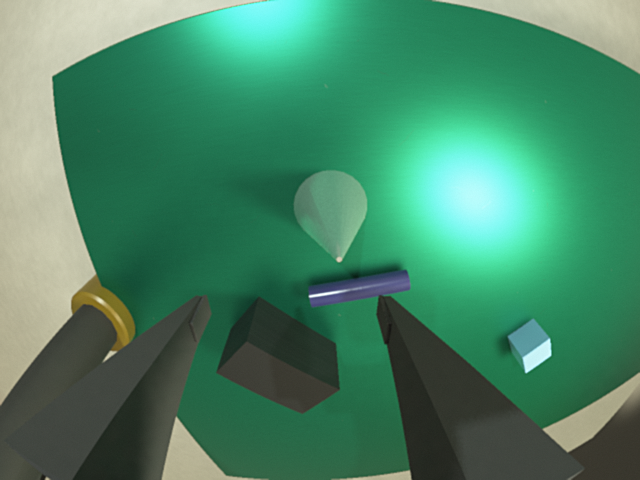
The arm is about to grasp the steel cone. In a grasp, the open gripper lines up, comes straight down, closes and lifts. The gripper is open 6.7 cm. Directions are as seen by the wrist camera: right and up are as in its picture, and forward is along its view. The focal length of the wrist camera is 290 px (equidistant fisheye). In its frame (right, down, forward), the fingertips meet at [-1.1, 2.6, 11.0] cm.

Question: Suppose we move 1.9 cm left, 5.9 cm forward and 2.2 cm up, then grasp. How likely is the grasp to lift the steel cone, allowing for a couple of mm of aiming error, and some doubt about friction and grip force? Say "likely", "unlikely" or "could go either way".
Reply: unlikely

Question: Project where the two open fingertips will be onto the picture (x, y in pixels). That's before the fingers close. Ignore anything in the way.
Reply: [215, 246] and [325, 245]

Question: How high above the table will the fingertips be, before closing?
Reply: 6.7 cm

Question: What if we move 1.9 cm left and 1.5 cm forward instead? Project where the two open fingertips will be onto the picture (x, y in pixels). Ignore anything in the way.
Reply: [183, 295] and [326, 298]

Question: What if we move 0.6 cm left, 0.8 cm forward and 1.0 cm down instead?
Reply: [205, 321] and [358, 323]

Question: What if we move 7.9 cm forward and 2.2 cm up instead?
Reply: [252, 245] and [354, 244]

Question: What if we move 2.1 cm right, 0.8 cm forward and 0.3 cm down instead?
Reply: [264, 308] and [421, 304]
